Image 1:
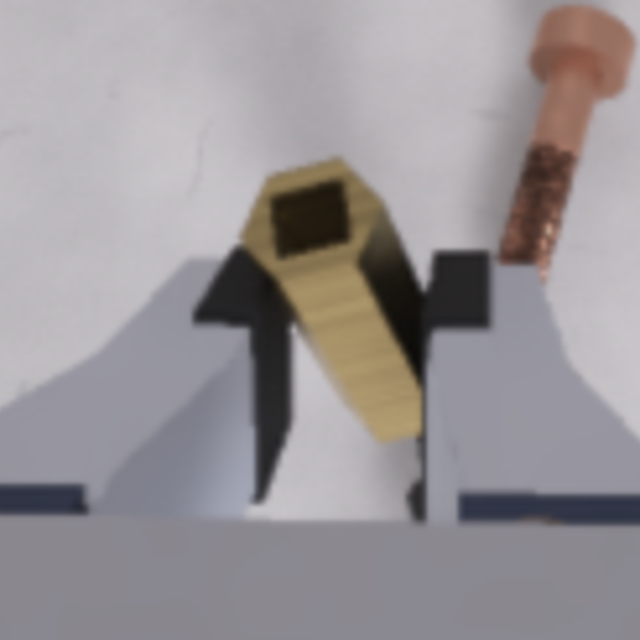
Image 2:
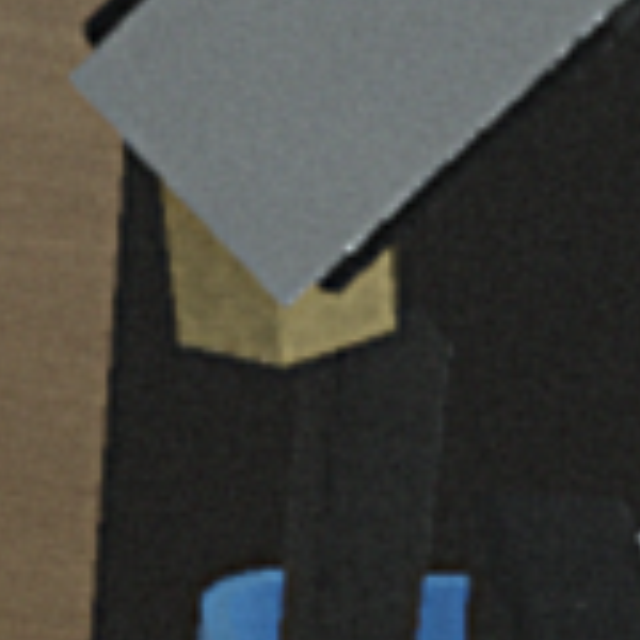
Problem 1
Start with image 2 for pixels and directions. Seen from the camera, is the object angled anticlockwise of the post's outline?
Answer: No
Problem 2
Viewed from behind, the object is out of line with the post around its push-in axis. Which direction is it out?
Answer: Clockwise
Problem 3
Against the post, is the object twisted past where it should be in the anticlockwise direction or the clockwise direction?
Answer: clockwise
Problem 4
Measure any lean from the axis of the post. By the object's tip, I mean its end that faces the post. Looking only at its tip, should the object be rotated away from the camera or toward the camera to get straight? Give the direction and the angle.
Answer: Toward the camera, 10°
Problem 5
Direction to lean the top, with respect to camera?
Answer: Away from the camera.
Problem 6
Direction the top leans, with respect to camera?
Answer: Toward the camera.
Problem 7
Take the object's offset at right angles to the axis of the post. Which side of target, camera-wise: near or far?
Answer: Near.
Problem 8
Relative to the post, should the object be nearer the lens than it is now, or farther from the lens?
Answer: Farther
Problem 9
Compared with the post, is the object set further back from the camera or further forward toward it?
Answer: Further forward
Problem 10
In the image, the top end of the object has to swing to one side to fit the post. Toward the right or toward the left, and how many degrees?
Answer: Toward the right, 9°
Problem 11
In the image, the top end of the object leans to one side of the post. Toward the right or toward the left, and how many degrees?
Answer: Toward the left, 9°
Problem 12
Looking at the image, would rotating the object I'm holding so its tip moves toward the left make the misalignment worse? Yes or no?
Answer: No
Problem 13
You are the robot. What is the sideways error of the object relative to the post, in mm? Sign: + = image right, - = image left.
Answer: -4.7 mm
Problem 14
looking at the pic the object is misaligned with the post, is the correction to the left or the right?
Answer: to the right
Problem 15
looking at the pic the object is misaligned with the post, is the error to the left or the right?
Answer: to the left
